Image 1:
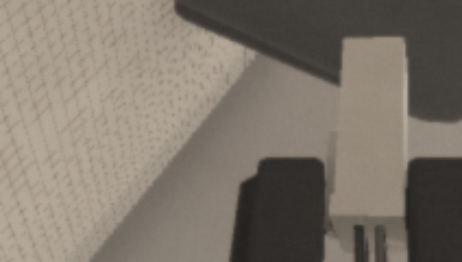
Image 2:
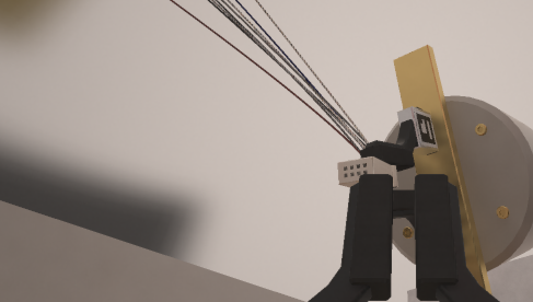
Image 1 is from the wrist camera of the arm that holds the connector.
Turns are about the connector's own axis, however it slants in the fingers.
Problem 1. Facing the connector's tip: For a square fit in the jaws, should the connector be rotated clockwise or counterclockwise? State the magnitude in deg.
4.6 degrees counterclockwise
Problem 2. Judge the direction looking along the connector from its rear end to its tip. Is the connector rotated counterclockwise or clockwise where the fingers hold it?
Counterclockwise
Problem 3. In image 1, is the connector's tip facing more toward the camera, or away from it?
Away
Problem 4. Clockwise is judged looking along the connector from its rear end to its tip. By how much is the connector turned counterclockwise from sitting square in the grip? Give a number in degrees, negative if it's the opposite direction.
4.6
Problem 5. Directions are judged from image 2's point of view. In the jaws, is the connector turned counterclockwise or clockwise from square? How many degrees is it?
4.6 degrees clockwise
